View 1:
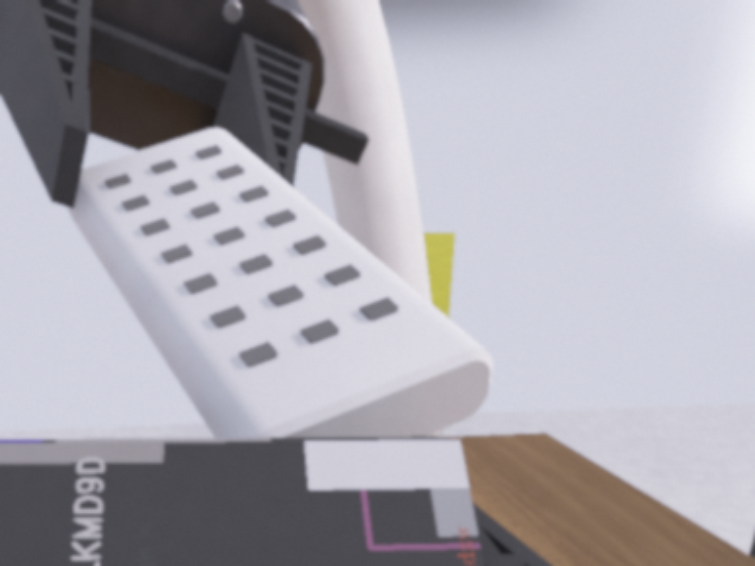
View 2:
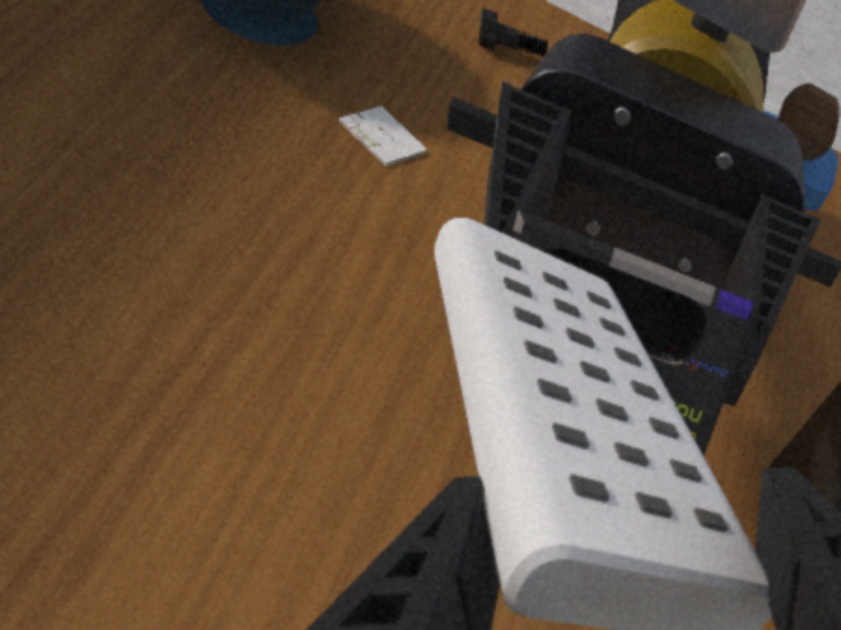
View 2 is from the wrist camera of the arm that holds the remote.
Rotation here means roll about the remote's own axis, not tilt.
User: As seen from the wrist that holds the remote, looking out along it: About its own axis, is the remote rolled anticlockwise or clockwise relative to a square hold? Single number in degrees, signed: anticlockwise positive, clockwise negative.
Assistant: -30

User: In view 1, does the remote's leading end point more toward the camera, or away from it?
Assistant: toward
